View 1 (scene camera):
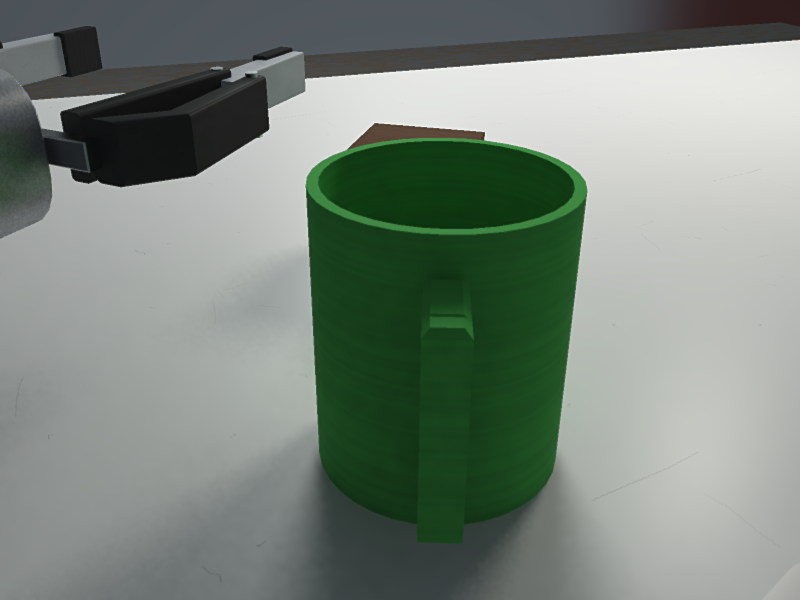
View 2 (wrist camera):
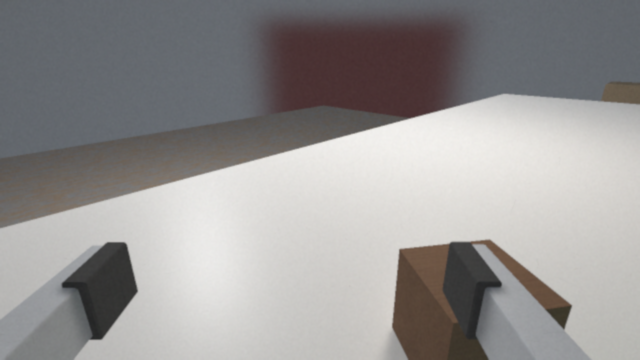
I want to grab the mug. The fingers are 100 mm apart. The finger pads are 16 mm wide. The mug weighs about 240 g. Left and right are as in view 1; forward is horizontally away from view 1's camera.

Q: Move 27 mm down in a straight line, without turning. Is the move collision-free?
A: Yes
